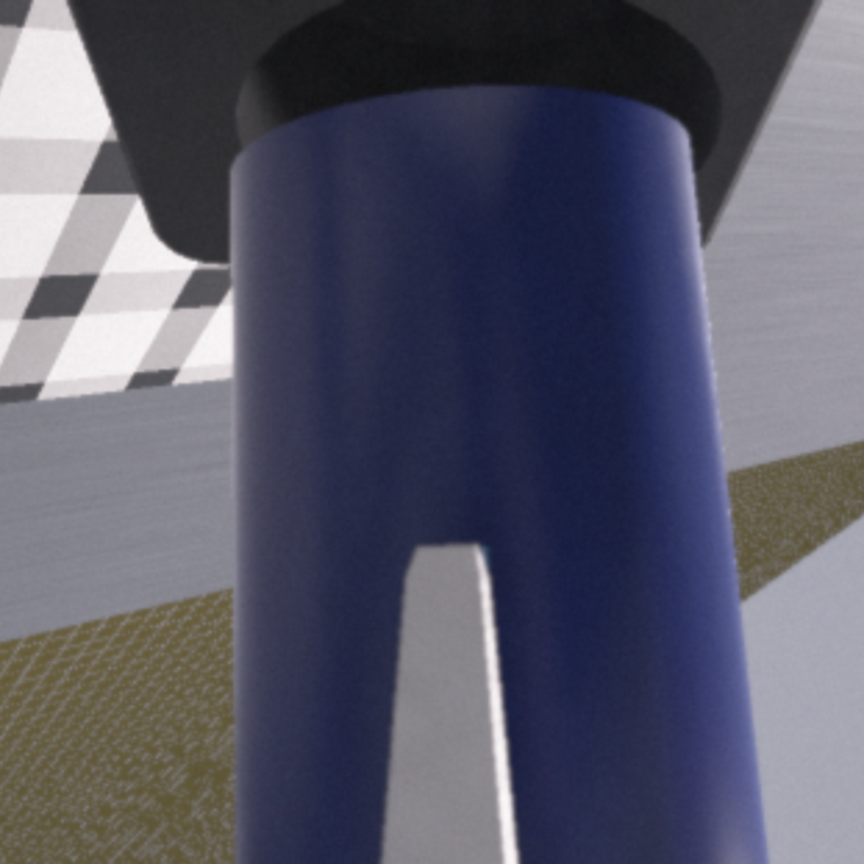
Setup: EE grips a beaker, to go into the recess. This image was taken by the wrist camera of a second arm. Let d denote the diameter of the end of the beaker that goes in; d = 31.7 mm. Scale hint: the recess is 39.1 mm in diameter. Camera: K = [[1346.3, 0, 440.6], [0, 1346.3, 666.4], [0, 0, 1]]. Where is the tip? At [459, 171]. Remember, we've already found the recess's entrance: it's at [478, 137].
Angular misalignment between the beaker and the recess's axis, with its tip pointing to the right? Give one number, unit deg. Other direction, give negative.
-3
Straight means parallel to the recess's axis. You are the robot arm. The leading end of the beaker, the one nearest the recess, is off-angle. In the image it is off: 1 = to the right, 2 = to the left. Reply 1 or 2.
2
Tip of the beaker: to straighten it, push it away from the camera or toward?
Away
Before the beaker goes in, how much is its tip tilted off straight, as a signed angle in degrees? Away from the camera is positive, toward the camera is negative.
-13°
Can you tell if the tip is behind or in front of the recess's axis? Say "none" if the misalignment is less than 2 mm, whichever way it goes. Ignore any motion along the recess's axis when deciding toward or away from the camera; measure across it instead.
In front
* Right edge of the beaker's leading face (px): [686, 155]
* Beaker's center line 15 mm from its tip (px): [471, 387]
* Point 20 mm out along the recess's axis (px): [479, 370]
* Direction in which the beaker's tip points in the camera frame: [-0.06, -1.00, -0.06]
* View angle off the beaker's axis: 73°
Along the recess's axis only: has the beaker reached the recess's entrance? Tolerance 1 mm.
No
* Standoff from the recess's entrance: 11 mm
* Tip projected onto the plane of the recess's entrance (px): [459, 27]
